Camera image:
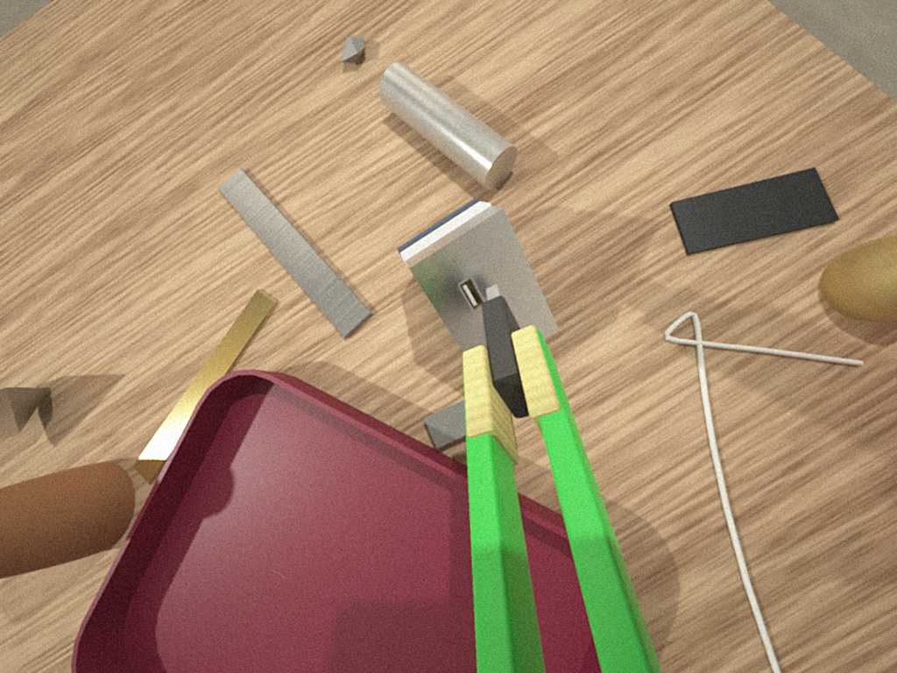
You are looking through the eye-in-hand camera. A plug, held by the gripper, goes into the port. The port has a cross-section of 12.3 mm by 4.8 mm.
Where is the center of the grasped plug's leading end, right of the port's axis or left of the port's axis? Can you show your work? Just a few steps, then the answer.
Tip at [497, 298], port at [472, 294]
Gap along the axis ≈ 8.8 mm
Pushed straight in, it lands at [490, 291]
Its miss has a component of 17.7 px right
Scale that way ≈ 2.47 px/mm
Offset = 17.7 / 2.47 = 7.2 mm
Answer: Right

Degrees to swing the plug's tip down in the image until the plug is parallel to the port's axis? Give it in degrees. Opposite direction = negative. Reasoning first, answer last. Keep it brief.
Tip at [497, 298]
30 mm back along its center line: [509, 354]
If it were straight, that would be at [532, 330]
The difference has a component of 24.6 px down in the image
At about 3.08 px/mm, that's 24.6 / 3.08 = 8.0 mm
Its rear end leans asin(8.0 / 30) = 15° that way, so its tip points up in the image
Answer: 15

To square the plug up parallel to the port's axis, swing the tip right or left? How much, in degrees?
Left, 11°
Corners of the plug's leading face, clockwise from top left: [485, 288], [497, 283], [509, 308], [498, 312]
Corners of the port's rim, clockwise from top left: [459, 285], [470, 278], [484, 304], [474, 310]
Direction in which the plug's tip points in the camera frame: [0.00, -0.64, 0.77]
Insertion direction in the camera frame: [-0.21, -0.41, 0.89]
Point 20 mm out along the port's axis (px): [488, 312]
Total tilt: 19°
